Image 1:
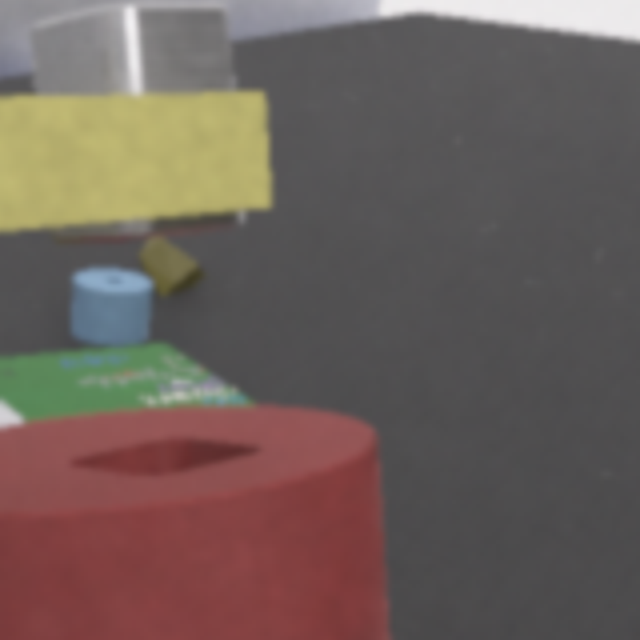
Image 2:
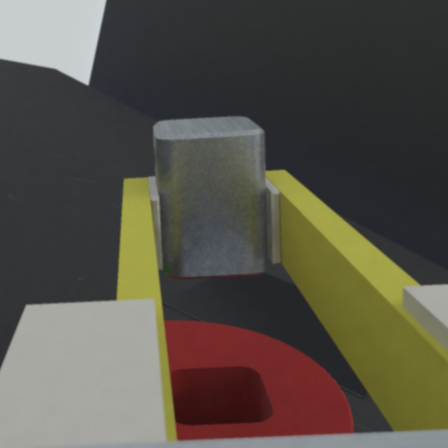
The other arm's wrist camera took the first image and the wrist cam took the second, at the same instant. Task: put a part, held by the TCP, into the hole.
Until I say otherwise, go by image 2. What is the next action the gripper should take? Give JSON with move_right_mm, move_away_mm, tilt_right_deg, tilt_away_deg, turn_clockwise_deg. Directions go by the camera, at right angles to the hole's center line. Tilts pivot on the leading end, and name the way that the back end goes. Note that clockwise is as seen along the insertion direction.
{"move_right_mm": 0.0, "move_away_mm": -0.3, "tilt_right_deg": 0, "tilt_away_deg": 0, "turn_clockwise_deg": 0}
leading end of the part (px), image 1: [146, 235]
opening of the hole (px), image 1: [164, 456]
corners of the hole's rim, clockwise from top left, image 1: [56, 463], [174, 436], [274, 448], [153, 479]
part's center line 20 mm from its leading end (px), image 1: [135, 104]
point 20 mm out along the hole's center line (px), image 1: [153, 332]
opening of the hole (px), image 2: [216, 393]
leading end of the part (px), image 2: [210, 260]
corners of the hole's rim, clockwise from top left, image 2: [164, 369], [256, 365], [277, 421], [169, 426]
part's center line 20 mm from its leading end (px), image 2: [207, 180]
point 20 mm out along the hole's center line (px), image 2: [213, 318]
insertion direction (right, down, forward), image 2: [0.06, 0.99, 0.15]
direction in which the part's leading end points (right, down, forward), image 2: [0.06, 0.99, 0.15]
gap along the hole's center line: 35 mm
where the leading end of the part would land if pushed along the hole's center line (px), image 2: [216, 392]
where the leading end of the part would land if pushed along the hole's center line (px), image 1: [165, 455]
